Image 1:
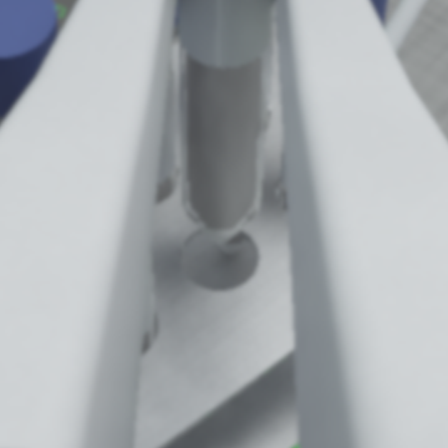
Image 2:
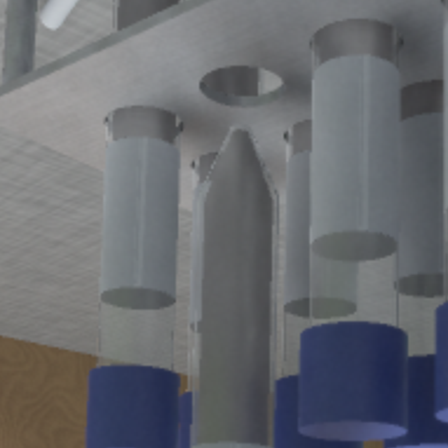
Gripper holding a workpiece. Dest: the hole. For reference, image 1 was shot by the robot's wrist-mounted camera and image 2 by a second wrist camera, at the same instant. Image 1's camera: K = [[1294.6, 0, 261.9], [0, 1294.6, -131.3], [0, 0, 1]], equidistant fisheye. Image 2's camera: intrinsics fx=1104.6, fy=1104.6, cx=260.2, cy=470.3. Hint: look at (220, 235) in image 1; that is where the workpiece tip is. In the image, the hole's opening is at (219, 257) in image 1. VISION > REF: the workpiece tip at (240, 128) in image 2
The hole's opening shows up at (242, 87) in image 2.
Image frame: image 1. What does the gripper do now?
It's lined up and straight, so push it straight in.
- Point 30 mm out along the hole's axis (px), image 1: (221, 151)
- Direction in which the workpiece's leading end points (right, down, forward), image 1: [-0.04, 0.75, 0.66]
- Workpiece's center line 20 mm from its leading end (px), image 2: (237, 252)
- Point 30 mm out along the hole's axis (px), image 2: (237, 273)
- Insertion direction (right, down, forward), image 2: [0.02, -0.99, 0.14]
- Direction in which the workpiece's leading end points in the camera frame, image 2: [0.02, -0.99, 0.14]
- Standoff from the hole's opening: 6.7 mm
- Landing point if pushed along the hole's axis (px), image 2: (241, 87)
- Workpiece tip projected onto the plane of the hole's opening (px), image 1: (219, 257)
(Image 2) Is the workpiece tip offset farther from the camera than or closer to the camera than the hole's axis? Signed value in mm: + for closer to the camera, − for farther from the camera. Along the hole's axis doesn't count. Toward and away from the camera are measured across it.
0.0
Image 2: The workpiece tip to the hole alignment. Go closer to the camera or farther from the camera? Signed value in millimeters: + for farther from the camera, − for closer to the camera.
0.0
